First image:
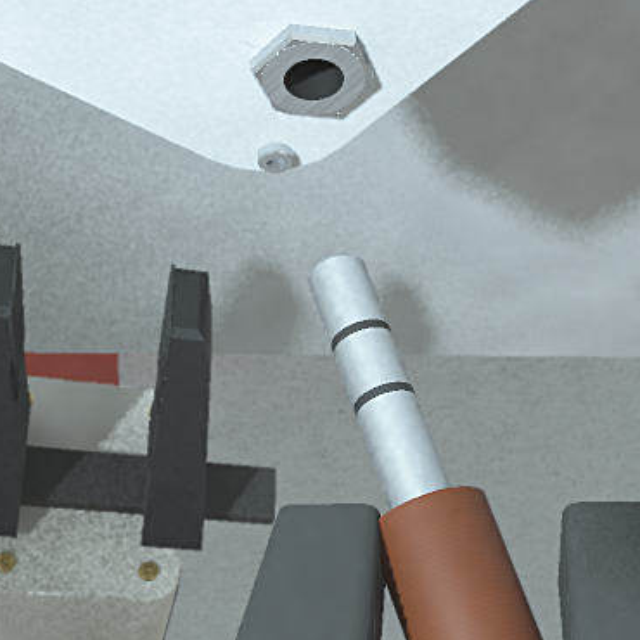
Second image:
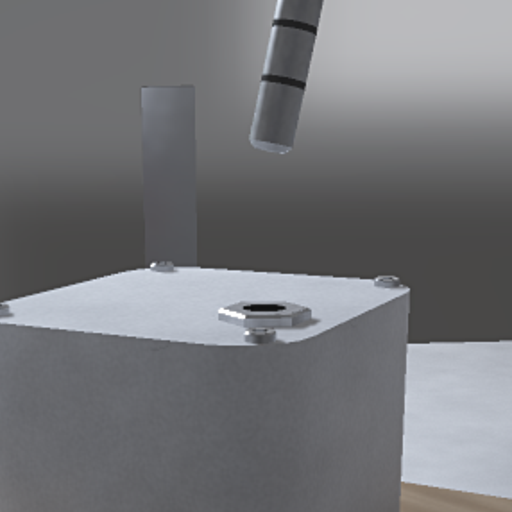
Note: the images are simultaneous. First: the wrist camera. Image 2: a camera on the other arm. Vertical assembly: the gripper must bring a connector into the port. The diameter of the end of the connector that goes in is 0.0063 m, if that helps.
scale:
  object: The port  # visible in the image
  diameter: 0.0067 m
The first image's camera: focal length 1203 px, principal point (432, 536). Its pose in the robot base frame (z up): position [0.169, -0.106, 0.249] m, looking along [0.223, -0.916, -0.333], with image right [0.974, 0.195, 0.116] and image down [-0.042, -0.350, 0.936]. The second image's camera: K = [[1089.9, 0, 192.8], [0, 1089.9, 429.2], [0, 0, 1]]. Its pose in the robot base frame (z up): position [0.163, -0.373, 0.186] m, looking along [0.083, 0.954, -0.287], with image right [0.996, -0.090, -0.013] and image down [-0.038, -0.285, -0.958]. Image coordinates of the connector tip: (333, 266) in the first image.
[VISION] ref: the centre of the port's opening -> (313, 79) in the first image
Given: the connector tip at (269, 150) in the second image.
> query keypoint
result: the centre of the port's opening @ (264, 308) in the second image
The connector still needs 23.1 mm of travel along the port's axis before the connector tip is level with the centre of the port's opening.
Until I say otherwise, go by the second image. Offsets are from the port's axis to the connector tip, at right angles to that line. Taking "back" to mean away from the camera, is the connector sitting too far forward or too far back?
too far forward

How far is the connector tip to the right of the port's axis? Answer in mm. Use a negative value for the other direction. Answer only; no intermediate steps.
0.6

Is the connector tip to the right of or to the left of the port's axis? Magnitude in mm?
0.6 mm right

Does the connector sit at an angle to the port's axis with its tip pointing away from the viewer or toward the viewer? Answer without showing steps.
Toward
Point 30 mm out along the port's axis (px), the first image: (338, 317)
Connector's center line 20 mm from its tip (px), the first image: (394, 428)
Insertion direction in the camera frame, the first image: [-0.12, -0.94, 0.33]
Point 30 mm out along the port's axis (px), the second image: (265, 100)
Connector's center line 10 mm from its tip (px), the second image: (284, 79)
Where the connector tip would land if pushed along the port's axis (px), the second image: (268, 309)
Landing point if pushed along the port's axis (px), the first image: (315, 89)

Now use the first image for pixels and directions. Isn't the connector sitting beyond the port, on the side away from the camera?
Yes

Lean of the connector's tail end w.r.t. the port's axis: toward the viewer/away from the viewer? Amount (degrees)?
1° toward

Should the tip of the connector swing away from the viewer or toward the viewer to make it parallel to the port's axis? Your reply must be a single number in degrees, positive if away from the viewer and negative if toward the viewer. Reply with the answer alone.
-1
